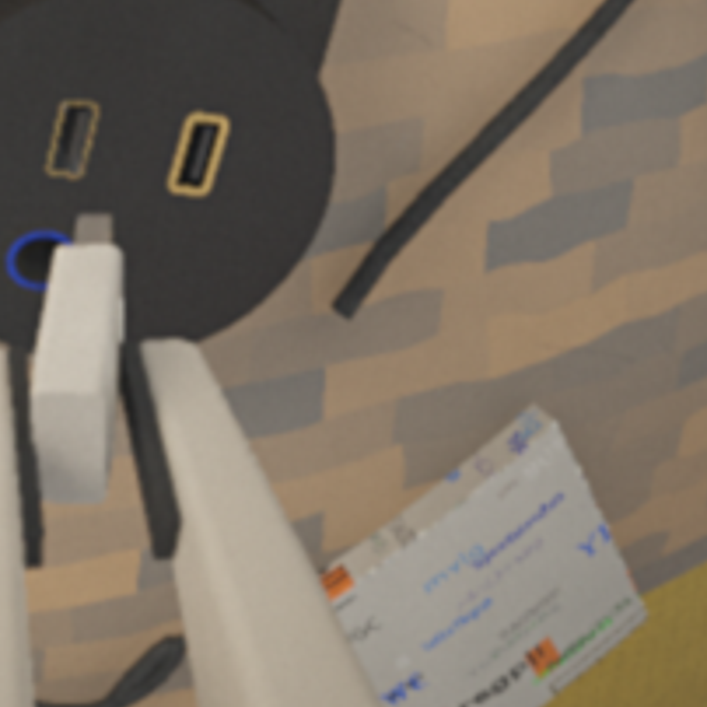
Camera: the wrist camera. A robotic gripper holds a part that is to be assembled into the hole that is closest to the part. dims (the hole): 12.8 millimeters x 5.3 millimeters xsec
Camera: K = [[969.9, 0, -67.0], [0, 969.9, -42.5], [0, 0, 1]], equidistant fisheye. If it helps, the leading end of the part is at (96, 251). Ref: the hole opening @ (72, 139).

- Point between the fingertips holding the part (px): (72, 362)
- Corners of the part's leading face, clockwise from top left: (78, 214), (111, 213), (113, 288), (81, 288)
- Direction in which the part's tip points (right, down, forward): [0.21, -0.26, 0.94]
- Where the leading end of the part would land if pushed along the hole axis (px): (72, 148)
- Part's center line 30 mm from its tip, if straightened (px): (129, 399)

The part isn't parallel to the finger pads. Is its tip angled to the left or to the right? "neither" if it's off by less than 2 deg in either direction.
Right

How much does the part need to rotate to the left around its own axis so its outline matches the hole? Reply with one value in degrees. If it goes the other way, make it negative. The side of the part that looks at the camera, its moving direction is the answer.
-15.0

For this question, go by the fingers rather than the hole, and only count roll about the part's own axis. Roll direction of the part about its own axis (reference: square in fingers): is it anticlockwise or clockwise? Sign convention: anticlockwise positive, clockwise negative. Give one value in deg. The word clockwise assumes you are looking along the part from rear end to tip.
4.0

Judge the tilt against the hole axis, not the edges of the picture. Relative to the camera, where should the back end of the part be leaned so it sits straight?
Away from the camera

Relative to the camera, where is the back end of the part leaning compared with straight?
Toward the camera

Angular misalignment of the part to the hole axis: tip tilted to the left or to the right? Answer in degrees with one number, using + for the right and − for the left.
10.3

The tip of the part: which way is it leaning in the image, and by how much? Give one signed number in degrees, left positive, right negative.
-10.3°

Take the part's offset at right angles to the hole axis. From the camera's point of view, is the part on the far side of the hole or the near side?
The far side

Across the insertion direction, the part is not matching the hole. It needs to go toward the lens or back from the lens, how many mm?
Toward the lens, 1.7 mm.
